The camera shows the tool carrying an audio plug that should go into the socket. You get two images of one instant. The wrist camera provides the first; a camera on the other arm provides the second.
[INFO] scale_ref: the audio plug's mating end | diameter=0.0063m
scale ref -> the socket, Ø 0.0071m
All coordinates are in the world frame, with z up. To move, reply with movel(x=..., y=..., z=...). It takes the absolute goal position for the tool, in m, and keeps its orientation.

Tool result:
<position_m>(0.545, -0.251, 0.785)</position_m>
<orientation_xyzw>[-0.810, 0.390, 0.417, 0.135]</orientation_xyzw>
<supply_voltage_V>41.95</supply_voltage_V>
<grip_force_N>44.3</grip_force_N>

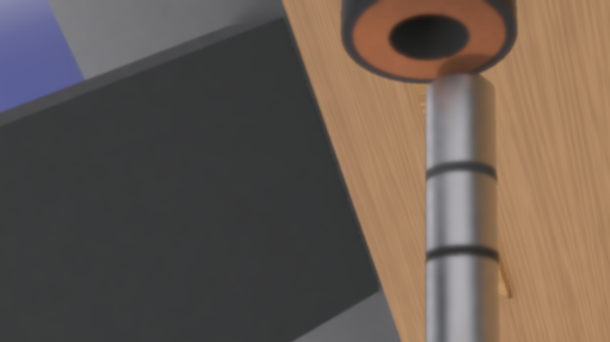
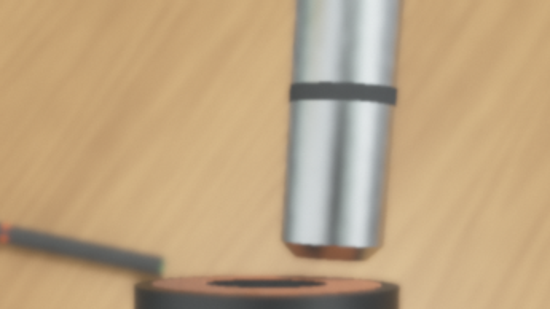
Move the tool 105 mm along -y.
movel(x=0.545, y=-0.356, z=0.785)
